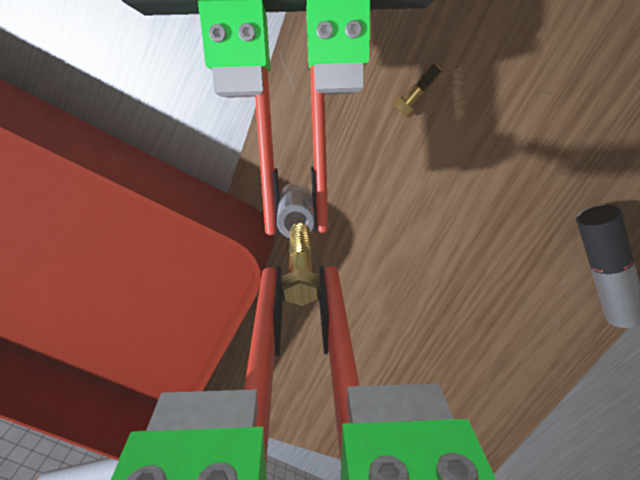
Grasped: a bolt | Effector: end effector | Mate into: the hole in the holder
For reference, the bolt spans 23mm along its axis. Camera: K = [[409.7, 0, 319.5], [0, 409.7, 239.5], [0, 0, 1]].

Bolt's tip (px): [300, 229]
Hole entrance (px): [295, 222]
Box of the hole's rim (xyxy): [283, 211, 307, 233]
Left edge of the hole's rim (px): [283, 222]
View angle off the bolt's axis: 45°
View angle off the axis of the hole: 22°
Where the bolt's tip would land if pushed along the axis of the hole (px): [299, 222]
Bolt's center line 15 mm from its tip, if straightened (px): [300, 253]

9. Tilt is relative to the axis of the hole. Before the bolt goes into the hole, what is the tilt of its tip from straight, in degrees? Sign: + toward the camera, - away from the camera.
+21°

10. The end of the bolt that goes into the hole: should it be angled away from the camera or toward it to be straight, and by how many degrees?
Away from the camera, 21°
